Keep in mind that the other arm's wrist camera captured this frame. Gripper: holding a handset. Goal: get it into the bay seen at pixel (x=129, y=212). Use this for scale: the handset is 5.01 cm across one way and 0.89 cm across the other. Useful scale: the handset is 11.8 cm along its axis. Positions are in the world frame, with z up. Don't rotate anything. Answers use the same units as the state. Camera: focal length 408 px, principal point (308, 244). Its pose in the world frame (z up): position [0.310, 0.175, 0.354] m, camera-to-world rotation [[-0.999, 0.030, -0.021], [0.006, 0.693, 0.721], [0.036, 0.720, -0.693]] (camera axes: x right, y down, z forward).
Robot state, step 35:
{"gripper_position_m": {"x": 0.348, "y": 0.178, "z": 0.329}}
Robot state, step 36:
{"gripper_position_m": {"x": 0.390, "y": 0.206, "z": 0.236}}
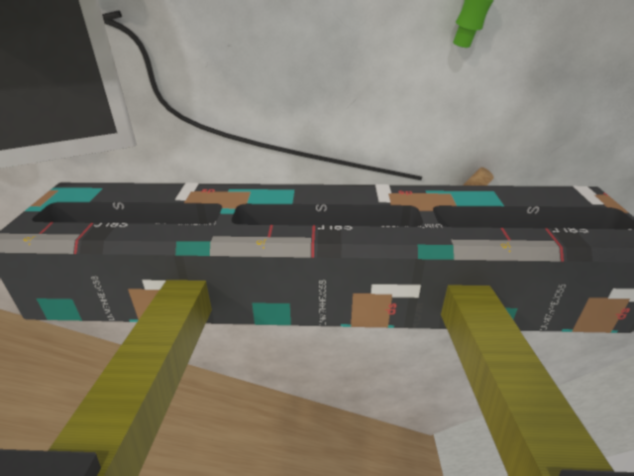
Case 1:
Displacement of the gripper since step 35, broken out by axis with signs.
{"x": 0.042, "y": 0.028, "z": -0.093}
